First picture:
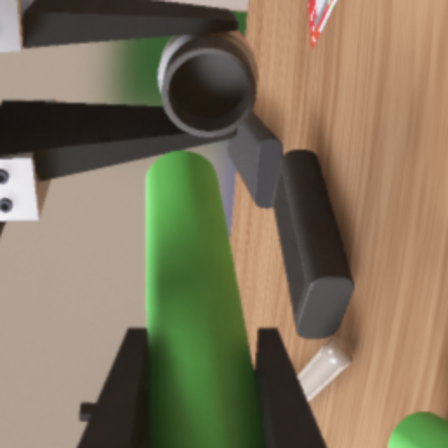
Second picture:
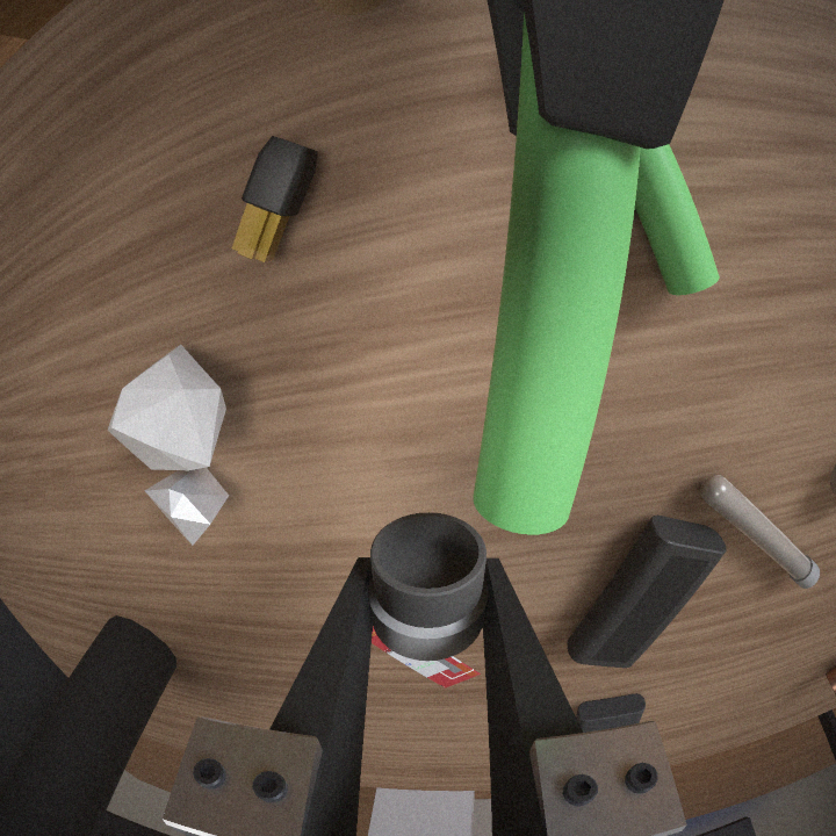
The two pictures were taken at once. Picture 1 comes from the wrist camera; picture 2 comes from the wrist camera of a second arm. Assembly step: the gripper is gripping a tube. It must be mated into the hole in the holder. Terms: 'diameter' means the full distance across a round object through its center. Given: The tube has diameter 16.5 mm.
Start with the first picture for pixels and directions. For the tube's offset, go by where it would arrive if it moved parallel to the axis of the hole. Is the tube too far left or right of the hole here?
left
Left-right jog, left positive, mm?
-6 mm
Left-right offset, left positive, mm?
6 mm
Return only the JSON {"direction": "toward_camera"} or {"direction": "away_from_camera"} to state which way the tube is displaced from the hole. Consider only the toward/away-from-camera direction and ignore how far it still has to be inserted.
{"direction": "away_from_camera"}
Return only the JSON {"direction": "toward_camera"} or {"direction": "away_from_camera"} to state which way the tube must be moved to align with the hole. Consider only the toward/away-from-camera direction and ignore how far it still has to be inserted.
{"direction": "toward_camera"}
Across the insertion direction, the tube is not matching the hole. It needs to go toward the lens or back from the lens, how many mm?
Toward the lens, 16 mm.
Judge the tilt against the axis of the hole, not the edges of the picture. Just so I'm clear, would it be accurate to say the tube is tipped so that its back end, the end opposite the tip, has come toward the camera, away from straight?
No
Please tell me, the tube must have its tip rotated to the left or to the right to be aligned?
To the right.
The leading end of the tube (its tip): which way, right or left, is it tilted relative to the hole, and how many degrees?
Left, 4°
